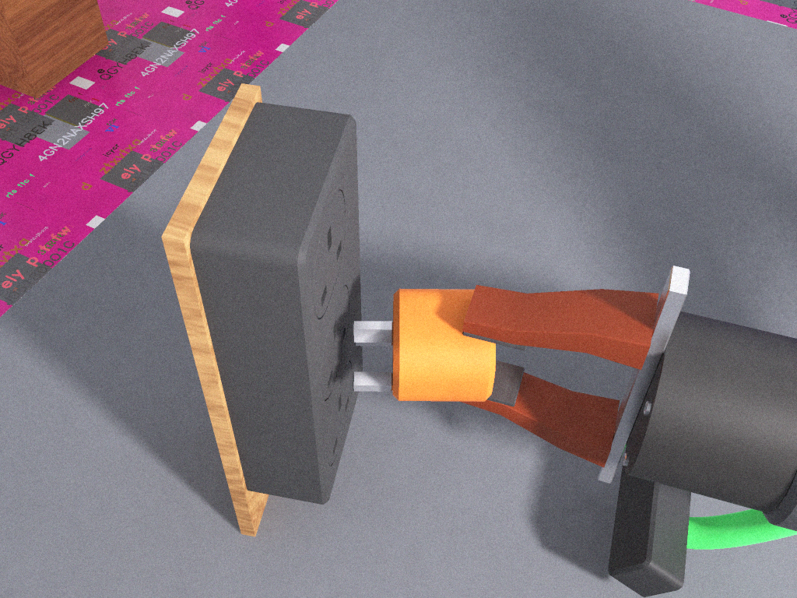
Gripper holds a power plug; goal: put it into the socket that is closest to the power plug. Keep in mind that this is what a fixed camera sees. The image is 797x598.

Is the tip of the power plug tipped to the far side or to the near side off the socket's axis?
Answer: Near side
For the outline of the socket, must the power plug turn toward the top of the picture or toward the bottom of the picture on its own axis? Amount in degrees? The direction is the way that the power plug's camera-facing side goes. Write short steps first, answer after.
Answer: Across its tip, its midline runs from (352, 373) to (354, 315)
Matched to the socket, that would run from (352, 373) to (354, 315)
So it's rolled about 0°
=> 0°
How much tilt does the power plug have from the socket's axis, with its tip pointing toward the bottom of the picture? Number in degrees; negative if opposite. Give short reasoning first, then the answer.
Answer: Tip at (353, 343)
50 mm back along its center line: (482, 345)
If it were straight, that would be at (481, 365)
The difference has a component of 20.2 px toward the top of the picture
At about 2.62 px/mm, that's 20.2 / 2.62 = 7.7 mm
Its back end leans asin(7.7 / 50) = 9° that way, so its tip points toward the bottom of the picture
=> 9
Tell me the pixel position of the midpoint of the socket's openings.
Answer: (336, 342)
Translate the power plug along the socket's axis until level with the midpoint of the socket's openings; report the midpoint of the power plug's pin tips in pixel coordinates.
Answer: (335, 340)
